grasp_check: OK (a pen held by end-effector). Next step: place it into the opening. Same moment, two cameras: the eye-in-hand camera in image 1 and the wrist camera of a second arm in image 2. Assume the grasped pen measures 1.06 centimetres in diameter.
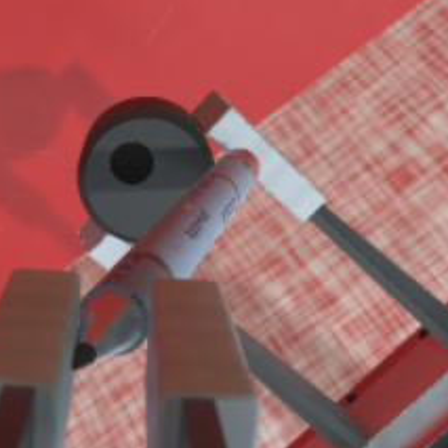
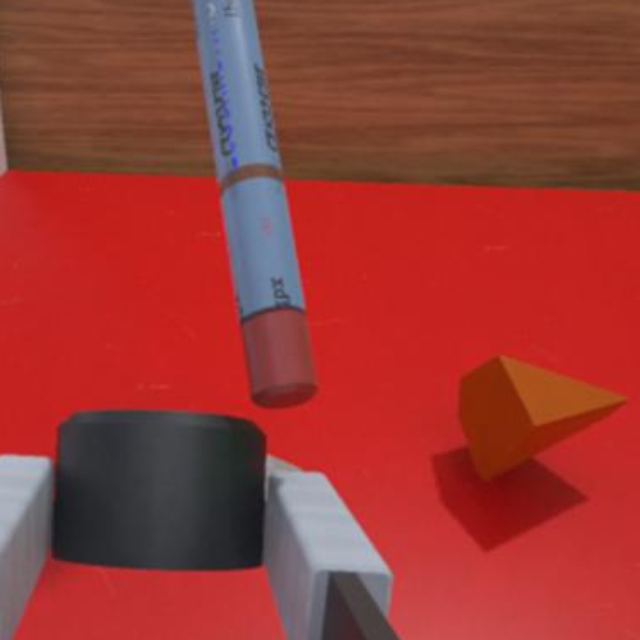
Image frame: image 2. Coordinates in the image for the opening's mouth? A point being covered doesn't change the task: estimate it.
(165, 422)
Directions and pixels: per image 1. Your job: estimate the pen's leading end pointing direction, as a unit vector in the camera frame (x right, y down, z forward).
[0.27, -0.27, 0.92]
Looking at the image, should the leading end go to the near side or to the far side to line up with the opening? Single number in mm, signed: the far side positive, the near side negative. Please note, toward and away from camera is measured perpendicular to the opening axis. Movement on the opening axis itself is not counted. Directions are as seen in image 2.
19.0
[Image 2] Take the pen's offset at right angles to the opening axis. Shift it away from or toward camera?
Away
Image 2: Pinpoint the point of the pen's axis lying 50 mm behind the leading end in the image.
(240, 120)
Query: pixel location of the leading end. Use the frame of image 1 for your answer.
(239, 168)
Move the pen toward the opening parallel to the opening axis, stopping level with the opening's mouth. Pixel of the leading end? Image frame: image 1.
(238, 166)
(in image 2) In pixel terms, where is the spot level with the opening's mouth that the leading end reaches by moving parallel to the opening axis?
(284, 415)
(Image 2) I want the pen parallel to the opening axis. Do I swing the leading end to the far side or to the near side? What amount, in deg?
far side, 10.7 degrees
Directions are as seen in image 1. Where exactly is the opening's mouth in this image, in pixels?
(131, 163)
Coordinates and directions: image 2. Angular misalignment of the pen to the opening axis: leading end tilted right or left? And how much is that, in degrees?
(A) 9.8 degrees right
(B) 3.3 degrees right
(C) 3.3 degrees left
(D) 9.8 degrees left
A
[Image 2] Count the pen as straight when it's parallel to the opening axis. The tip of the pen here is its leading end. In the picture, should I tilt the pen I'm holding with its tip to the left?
Yes
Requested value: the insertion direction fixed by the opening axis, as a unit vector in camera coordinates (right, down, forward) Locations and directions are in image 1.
[0.02, -0.30, 0.95]
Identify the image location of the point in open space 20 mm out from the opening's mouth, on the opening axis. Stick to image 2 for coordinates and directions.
(170, 312)
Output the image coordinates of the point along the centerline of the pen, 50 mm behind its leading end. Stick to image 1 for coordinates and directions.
(203, 211)
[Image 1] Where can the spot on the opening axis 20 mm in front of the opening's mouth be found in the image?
(131, 180)
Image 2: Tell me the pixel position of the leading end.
(285, 400)
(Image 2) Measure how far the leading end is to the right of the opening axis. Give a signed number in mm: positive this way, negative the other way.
19.8
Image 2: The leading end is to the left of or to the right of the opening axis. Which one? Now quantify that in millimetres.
right, 19.8 mm
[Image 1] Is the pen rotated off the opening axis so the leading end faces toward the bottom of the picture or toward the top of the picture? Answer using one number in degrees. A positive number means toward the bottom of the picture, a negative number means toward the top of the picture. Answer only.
1.1
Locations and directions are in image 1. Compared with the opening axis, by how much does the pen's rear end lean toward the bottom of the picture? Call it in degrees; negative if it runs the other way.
-1.1
